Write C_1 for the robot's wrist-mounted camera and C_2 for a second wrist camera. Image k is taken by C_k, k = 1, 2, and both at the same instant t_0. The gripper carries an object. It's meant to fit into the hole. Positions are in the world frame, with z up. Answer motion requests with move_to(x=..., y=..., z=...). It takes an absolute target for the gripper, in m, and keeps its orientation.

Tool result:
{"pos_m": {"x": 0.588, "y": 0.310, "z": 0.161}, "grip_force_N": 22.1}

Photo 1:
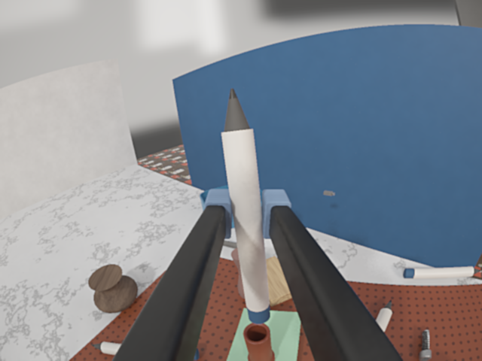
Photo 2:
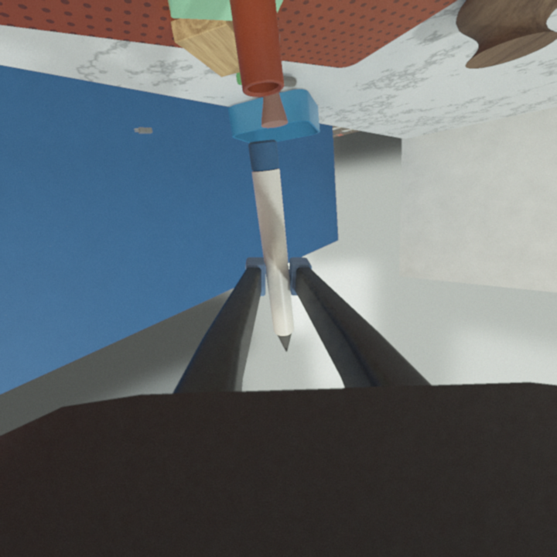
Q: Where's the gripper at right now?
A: {"x": 0.588, "y": 0.310, "z": 0.161}
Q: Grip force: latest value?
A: 22.1 N
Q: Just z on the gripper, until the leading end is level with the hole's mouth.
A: move_to(x=0.588, y=0.310, z=0.141)
